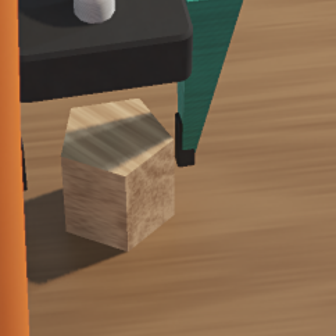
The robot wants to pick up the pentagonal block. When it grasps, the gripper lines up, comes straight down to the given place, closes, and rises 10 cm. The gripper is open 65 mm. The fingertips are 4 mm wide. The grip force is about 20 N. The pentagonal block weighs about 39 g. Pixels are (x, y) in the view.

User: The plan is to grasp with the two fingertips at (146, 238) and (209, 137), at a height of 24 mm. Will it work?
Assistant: No
